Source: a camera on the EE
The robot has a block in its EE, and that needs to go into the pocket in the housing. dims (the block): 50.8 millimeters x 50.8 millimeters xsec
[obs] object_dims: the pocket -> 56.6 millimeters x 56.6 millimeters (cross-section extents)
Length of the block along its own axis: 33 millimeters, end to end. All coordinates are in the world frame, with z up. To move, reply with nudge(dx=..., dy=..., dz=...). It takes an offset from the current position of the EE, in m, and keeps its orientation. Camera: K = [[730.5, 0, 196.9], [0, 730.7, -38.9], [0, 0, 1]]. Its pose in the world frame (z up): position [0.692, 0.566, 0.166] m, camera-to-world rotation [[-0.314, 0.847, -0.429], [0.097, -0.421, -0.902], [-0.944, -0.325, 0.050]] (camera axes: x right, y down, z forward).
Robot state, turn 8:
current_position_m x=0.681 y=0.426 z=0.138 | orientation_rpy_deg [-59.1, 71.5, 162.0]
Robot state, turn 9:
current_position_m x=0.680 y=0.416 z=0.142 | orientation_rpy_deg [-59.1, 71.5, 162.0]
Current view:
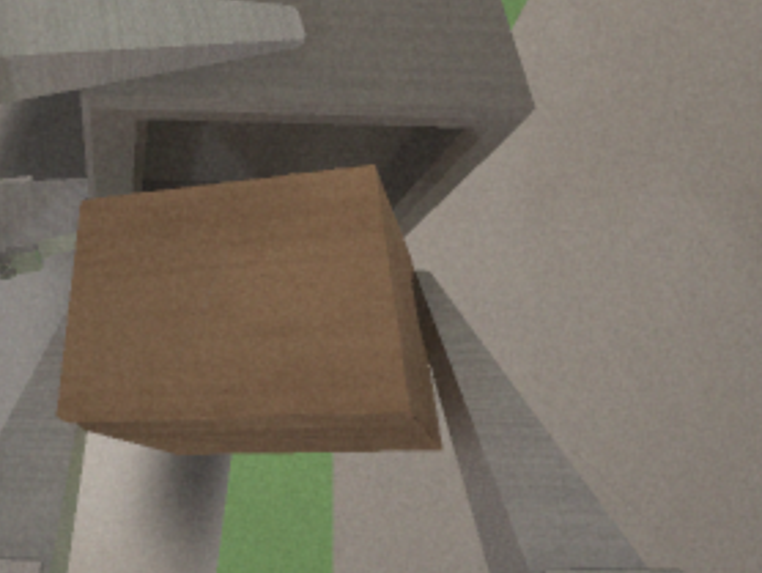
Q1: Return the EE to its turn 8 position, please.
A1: nudge(dx=0.001, dy=0.010, dz=-0.004)
